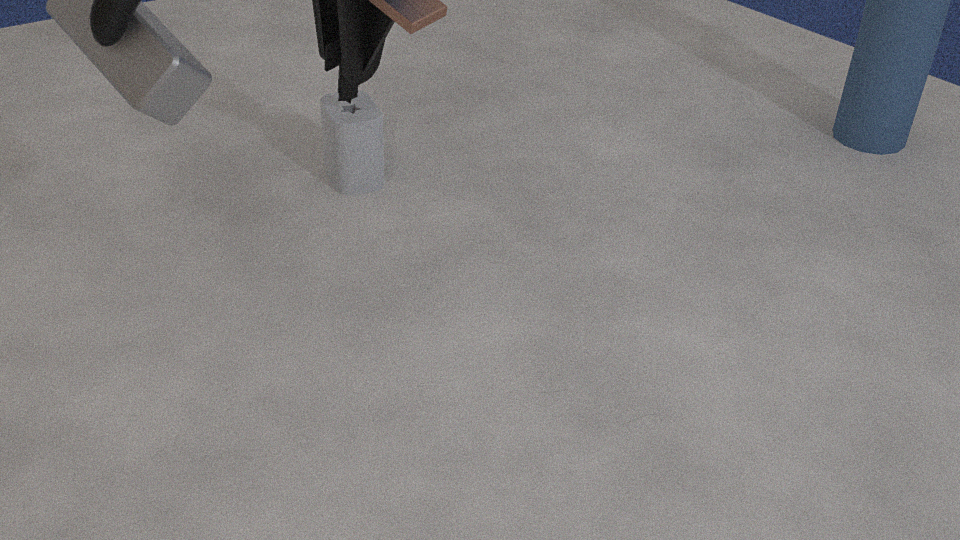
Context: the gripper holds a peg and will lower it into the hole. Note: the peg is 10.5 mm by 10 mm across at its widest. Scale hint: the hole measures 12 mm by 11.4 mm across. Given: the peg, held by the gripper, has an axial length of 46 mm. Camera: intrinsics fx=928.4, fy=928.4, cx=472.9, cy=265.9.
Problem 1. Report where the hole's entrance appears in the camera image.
(350, 108)

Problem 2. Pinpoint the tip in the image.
(346, 97)

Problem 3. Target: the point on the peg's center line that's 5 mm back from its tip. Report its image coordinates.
(347, 90)

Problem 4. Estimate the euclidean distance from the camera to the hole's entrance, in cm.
49.4 cm

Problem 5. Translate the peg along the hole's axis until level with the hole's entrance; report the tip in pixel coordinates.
(347, 110)

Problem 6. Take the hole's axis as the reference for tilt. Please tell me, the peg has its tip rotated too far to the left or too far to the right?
Too far to the left.

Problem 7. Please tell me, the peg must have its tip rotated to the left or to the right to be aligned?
To the right.

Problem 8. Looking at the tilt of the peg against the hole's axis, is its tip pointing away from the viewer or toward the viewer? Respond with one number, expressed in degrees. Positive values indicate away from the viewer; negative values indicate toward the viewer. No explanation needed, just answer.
+20

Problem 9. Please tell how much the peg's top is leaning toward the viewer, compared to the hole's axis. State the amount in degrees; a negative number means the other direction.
+20

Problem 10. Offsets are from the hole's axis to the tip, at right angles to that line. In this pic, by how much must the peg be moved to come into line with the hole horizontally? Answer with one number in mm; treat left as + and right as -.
-1.7 mm

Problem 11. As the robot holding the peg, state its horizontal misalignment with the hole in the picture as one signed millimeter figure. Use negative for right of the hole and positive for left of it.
+1.7 mm

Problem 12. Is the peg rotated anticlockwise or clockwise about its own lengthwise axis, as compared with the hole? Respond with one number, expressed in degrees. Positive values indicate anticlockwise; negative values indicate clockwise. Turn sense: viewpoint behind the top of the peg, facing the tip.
+6

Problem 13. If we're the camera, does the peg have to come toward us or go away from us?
away from us

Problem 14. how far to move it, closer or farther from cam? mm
farther, 2.3 mm
